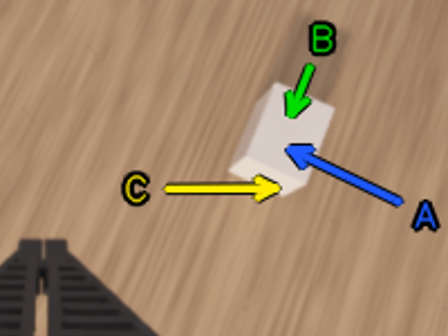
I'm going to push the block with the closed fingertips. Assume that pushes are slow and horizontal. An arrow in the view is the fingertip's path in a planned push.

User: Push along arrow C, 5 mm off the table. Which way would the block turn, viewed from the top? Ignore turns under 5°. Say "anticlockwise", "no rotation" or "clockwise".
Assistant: anticlockwise
